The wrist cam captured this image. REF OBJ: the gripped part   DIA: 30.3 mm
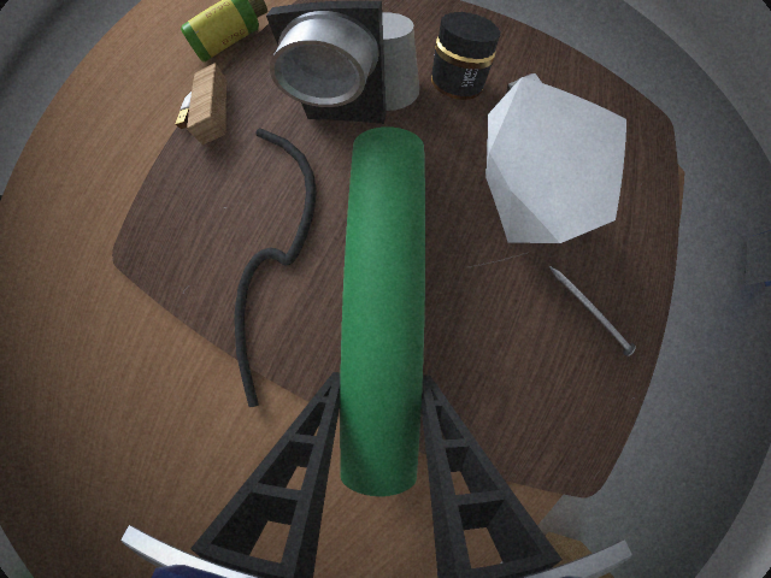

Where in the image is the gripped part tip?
[388, 147]
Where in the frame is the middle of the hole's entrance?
[316, 77]
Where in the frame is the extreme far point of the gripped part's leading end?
[379, 164]
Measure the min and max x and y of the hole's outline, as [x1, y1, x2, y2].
[279, 48, 354, 101]
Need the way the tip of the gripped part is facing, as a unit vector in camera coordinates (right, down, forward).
[0.03, -0.99, 0.11]
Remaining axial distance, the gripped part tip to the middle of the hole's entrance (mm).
14 mm
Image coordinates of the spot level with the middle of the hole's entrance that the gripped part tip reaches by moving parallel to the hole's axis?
[393, 123]
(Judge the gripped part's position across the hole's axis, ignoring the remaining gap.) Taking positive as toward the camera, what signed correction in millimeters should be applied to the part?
+18 mm
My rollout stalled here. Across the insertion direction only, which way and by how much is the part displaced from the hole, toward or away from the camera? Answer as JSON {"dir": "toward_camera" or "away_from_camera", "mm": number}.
{"dir": "away_from_camera", "mm": 18}
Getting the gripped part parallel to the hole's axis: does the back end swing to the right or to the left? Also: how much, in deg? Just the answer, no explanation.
7 degrees left
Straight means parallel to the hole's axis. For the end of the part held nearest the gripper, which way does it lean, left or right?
right
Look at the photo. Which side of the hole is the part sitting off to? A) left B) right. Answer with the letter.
B
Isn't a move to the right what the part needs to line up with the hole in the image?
No
